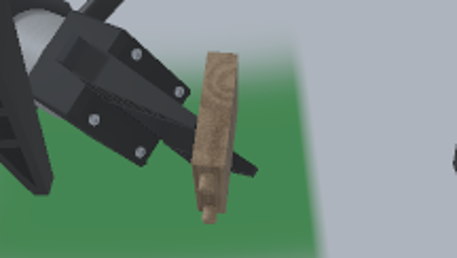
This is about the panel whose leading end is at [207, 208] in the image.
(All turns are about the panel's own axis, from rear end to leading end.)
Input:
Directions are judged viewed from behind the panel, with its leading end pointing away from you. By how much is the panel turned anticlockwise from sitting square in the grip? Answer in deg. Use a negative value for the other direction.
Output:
30
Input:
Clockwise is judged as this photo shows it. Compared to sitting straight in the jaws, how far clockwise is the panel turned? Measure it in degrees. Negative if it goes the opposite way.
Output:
30
